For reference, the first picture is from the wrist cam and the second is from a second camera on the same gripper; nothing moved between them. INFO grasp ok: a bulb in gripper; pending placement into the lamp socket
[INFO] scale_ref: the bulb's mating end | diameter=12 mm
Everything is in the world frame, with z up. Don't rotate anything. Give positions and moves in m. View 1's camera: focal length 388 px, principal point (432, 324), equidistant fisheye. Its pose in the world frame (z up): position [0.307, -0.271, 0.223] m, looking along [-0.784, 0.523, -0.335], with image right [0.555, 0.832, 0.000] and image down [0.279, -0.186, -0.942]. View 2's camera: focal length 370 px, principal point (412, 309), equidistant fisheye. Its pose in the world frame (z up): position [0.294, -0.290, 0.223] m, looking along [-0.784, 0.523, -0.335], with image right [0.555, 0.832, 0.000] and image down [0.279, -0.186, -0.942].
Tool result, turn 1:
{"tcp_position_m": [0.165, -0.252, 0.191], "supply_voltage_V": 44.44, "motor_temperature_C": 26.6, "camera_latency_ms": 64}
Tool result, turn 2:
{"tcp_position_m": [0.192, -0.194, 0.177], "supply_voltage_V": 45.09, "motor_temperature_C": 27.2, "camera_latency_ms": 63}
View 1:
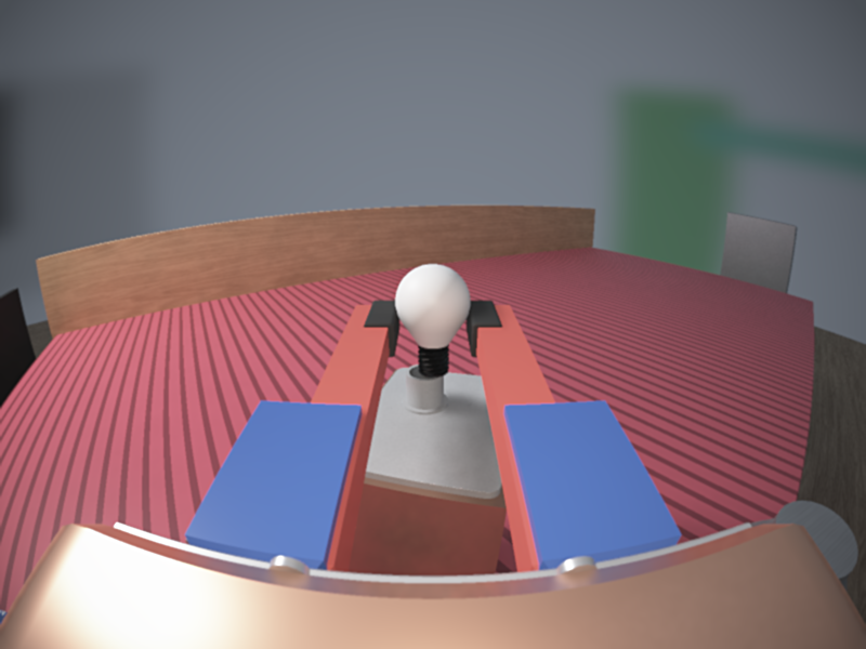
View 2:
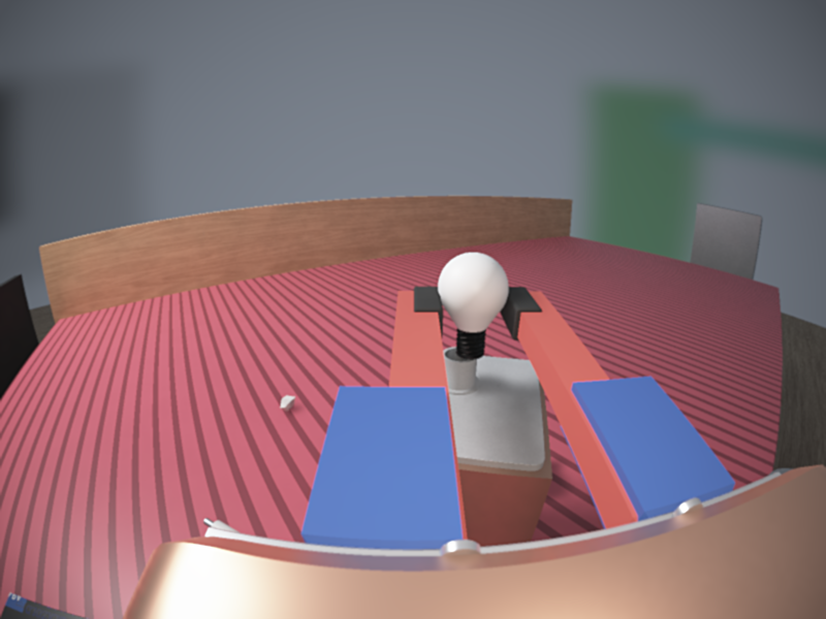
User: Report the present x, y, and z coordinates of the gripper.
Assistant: [0.192, -0.194, 0.177]
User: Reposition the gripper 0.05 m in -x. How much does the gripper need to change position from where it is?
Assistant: [-0.050, 0.000, 0.000]
